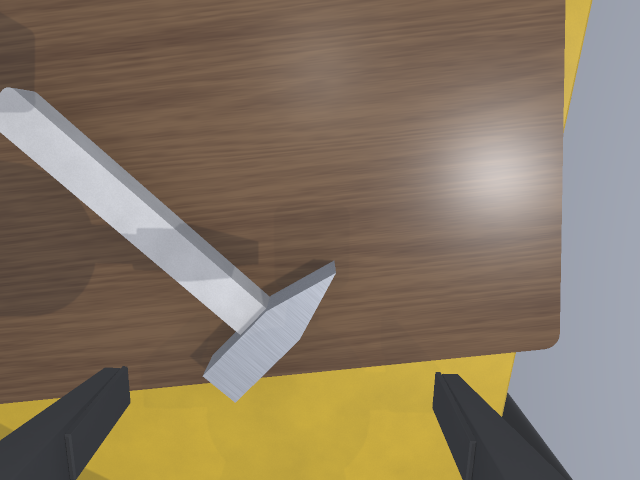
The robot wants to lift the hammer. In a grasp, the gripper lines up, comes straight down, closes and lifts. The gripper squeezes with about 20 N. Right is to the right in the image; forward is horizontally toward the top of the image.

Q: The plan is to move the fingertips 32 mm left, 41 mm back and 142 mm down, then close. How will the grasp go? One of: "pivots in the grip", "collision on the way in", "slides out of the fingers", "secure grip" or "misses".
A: secure grip
